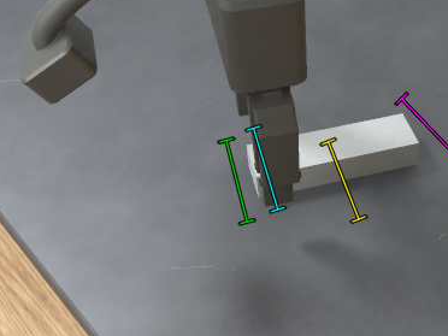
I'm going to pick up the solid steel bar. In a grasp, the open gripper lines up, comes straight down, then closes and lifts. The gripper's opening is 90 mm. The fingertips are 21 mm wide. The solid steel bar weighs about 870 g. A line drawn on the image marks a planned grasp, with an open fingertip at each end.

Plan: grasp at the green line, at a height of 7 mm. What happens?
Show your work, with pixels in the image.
Open fingertips: (226, 140) and (247, 221)
Way in: clear.
Between the pads: nothing. They close 3 mm to the side of it.
Answer: The fingers miss it, and close on air.
